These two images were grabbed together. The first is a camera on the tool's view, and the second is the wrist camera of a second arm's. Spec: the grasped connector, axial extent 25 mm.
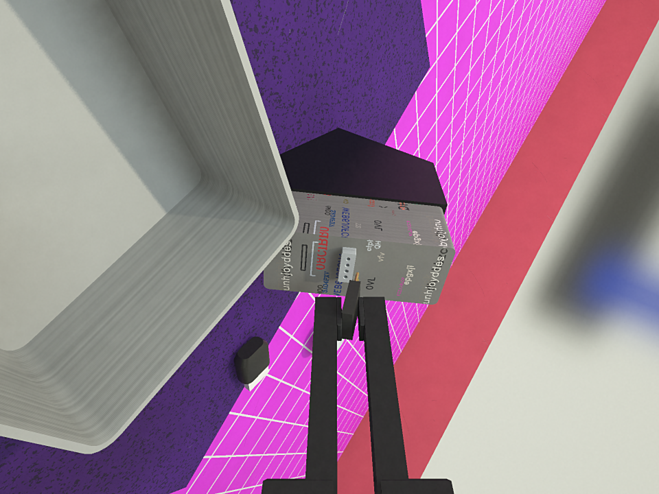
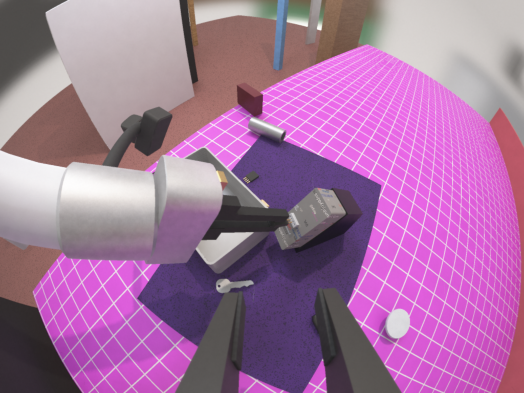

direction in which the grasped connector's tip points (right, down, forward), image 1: [0.19, -0.61, 0.77]
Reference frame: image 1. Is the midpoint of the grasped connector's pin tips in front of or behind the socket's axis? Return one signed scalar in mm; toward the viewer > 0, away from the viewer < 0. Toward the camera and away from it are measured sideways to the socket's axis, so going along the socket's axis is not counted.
-0.6
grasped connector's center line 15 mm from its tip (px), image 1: (351, 308)
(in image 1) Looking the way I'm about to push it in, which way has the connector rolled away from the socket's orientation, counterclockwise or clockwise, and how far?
Counterclockwise, 6°.
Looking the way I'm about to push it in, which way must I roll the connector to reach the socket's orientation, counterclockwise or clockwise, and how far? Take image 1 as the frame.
Clockwise, 6°.
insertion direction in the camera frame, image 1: [0.04, -0.62, 0.79]
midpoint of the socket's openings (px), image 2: (292, 220)
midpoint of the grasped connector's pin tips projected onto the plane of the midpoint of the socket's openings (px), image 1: (357, 269)
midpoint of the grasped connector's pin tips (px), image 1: (357, 282)
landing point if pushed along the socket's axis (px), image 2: (294, 218)
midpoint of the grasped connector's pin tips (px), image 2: (289, 218)
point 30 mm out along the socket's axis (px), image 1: (345, 319)
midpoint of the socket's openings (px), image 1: (346, 268)
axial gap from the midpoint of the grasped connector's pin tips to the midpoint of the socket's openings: 8.5 mm
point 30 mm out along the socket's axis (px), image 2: (273, 220)
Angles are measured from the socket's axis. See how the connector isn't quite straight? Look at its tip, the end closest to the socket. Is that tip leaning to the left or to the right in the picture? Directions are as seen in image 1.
Right
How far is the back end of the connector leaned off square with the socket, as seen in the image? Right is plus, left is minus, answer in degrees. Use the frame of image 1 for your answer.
-9°
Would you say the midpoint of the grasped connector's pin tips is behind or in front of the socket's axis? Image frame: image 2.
in front
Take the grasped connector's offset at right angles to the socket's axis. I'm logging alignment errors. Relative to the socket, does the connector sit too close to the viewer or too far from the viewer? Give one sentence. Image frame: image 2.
It sits too close to the viewer.
